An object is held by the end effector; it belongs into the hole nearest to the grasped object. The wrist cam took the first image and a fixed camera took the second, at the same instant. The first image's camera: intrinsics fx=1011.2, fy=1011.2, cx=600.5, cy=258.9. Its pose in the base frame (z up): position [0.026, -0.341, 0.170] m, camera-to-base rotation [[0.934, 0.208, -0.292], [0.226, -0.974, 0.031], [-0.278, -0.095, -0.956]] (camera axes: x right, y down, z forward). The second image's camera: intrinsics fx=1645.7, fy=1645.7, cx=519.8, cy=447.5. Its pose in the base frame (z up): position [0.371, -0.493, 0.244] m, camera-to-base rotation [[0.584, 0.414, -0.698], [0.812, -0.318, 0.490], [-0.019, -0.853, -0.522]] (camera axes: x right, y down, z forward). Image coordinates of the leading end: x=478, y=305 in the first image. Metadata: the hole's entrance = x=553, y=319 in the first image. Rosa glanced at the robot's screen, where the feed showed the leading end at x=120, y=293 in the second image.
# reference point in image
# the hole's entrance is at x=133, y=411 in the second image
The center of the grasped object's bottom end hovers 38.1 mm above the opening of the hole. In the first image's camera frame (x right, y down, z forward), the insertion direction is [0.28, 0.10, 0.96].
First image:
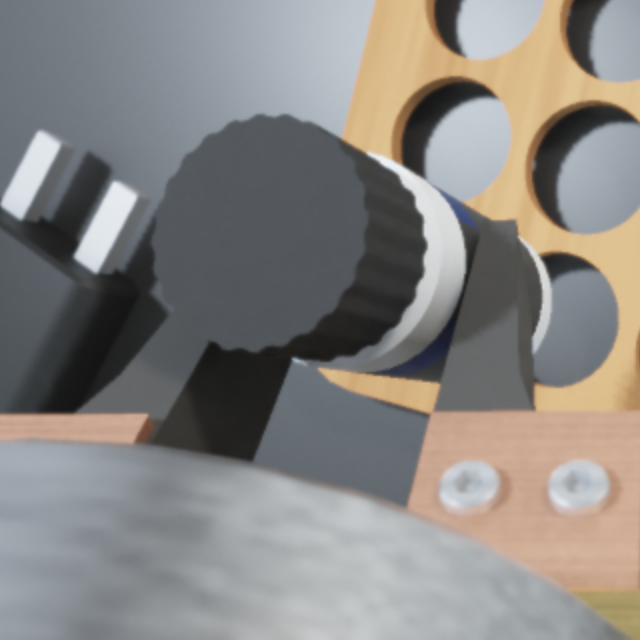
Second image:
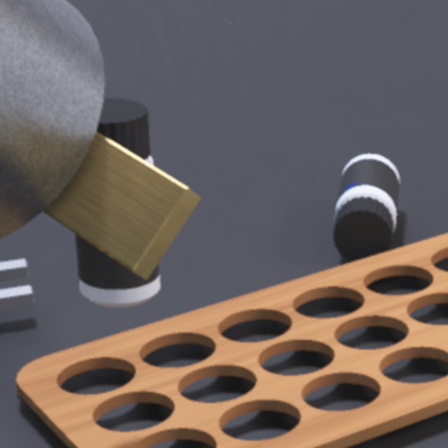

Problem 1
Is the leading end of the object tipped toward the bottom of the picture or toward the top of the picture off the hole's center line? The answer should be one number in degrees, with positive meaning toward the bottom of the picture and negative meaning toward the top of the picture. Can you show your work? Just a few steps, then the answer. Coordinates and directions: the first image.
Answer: Leading end at x=478, y=305
50 mm back along its center line: x=270, y=234
If it were straight, that would be at x=249, y=276
The difference has a component of 43.6 px toward the top of the picture
At about 11.65 px/mm, that's 43.6 / 11.65 = 3.7 mm
Its tail end leans asin(3.7 / 50) = 4° that way, so its leading end points toward the bottom of the picture
Answer: 4

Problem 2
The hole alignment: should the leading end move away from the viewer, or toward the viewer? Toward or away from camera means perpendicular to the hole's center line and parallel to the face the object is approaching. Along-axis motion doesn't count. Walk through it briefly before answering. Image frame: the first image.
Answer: The first image: leading end at x=478, y=305, hole at x=553, y=319
The second image: leading end at x=120, y=293, hole at x=133, y=411
Let g be the gap along the axis, d the offset away from the first image's camera, and s the offset downward in the first image
s ≈ -0.6 mm
In the first image it looks 10.1 mm out along the axis: 0.32 g + 0.95 d + 0.01 s = 10.1
In the second image it looks 32.4 mm out along the axis: 0.87 g + 0.44 d - 0.21 s = 32.4
Solving: g = 38.2 mm, d = -2.2 mm
Answer: away

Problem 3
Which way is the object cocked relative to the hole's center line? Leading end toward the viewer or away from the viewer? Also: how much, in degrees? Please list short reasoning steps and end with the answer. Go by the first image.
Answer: If it were straight, the object would be seen about 23° from end-on
It's seen about 22° from end-on
Its tail end leans 23 - 22 = 1° toward the viewer, so its leading end points away from the viewer
Answer: 1° away
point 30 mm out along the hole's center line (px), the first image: x=484, y=311
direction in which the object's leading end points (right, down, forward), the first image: [0.24, 0.17, 0.96]
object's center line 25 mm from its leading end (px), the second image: x=114, y=208
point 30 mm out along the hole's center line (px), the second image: x=118, y=317
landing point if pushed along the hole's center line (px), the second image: x=140, y=413
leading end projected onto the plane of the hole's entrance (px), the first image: x=567, y=317
